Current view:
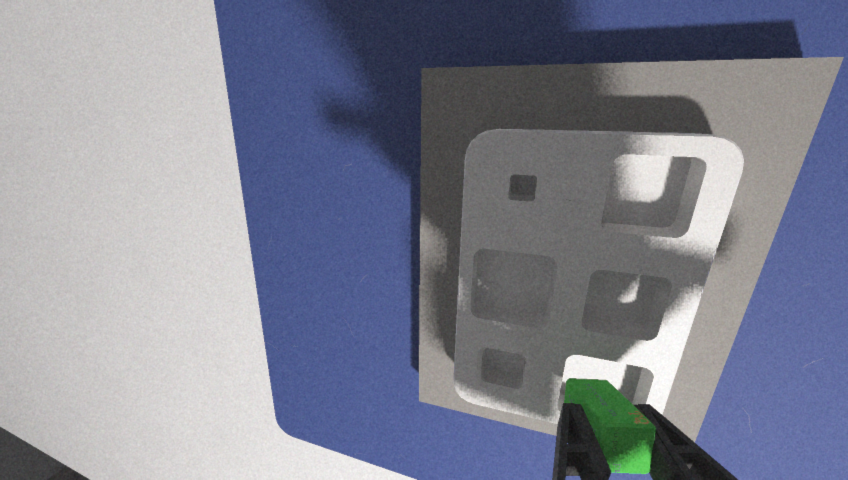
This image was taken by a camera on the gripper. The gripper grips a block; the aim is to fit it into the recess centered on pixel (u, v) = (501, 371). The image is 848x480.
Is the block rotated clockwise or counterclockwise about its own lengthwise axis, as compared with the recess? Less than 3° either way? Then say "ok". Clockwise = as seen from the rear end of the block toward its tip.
ok
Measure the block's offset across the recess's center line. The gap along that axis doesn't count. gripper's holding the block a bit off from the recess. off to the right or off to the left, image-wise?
to the right
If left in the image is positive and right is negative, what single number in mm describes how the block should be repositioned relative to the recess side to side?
+32.3 mm
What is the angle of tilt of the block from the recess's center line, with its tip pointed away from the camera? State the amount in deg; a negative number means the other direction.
11.7
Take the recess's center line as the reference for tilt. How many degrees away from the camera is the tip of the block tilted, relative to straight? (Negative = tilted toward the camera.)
11.7°
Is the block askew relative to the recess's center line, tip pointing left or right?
left
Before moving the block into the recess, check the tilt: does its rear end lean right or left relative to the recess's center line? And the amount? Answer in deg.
right, 18.4°
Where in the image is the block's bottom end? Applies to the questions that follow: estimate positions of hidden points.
(584, 397)
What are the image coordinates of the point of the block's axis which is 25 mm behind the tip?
(621, 442)
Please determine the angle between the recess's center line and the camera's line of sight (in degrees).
39.4°
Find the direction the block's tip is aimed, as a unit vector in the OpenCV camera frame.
[-0.01, -0.12, 0.99]
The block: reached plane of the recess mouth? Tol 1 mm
no
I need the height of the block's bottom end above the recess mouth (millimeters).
8.9 mm
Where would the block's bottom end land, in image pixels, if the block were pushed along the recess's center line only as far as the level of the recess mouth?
(582, 382)
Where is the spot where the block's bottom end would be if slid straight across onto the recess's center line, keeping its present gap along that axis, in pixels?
(499, 385)
